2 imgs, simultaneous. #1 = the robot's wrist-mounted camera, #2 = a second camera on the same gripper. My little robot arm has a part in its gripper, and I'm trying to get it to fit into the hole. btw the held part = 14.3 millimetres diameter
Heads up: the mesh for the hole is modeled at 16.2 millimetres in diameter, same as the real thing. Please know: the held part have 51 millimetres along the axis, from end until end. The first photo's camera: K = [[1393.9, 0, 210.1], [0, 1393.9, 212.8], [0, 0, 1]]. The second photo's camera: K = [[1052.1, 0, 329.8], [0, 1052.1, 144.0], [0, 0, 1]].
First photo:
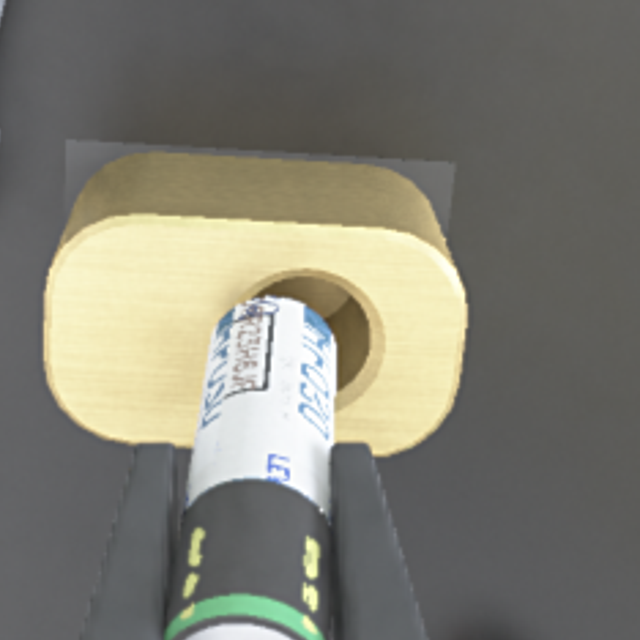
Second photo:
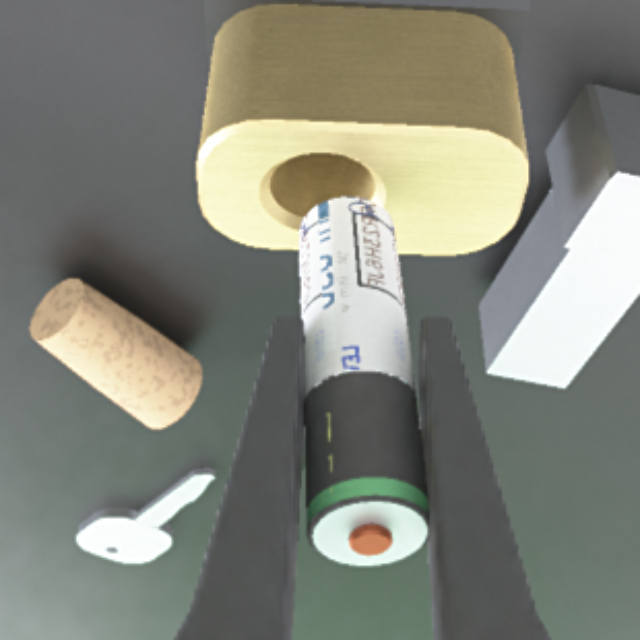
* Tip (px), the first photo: (272, 348)
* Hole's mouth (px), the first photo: (303, 344)
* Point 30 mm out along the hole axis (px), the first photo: (314, 471)
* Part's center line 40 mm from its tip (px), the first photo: (250, 596)
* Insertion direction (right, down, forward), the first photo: [0.03, -0.32, 0.95]
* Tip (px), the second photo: (346, 231)
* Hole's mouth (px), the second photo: (322, 195)
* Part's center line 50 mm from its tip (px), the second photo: (370, 534)
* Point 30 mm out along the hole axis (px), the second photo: (316, 368)
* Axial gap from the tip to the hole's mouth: 5 mm
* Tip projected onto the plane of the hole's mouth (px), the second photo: (347, 203)
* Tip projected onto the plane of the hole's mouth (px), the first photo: (271, 329)
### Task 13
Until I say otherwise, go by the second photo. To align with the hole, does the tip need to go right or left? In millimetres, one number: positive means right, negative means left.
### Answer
-4
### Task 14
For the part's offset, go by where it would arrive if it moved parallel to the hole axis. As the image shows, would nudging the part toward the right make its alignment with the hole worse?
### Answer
Yes
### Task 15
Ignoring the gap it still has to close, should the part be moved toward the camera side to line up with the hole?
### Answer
Yes
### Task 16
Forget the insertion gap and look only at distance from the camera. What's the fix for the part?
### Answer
Move it toward the camera.
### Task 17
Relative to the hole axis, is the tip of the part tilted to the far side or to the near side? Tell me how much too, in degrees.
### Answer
Far side, 9°
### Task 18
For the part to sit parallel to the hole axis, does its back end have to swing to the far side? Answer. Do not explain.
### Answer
Yes
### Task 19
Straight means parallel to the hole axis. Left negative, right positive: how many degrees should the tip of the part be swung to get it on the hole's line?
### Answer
3°
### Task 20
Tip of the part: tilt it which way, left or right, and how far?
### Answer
3° to the right
